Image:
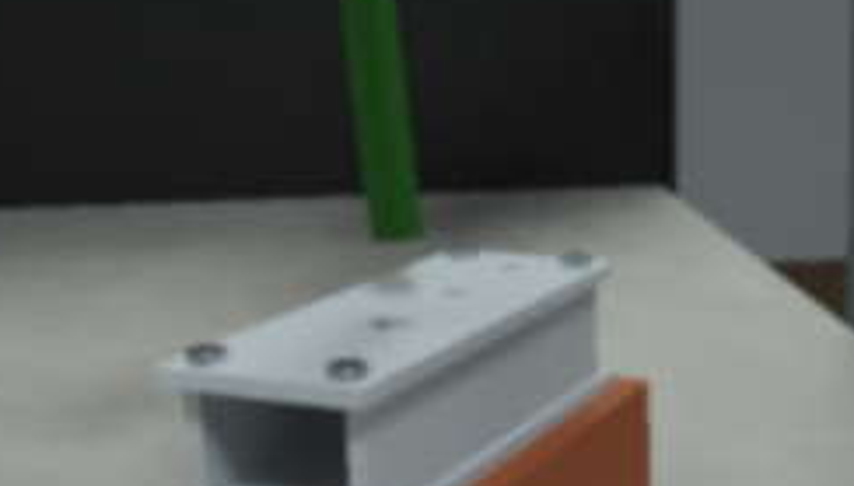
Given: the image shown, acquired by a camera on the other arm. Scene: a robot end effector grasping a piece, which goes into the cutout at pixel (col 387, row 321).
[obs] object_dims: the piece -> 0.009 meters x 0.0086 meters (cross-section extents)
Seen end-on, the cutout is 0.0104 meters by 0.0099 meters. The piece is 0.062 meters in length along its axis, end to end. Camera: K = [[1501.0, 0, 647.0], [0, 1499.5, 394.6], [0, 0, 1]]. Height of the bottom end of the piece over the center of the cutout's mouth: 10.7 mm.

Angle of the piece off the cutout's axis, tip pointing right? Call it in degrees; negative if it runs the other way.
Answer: +4
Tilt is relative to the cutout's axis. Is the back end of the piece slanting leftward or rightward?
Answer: It slants leftward.
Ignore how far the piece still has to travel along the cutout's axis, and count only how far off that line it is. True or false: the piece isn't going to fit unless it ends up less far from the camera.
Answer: True
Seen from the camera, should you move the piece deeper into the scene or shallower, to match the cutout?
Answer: Shallower
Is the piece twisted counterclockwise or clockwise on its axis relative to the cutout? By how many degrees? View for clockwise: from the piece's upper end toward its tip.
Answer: Hard to tell from this view: probably between 10 deg clockwise and 21 deg counterclockwise. A closer look or another angle would help.
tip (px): (399, 239)
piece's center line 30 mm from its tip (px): (377, 59)
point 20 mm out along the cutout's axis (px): (380, 199)
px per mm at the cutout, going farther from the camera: 1.5
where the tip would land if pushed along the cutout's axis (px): (402, 301)
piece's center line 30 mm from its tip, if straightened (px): (390, 59)
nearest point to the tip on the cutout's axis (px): (384, 257)
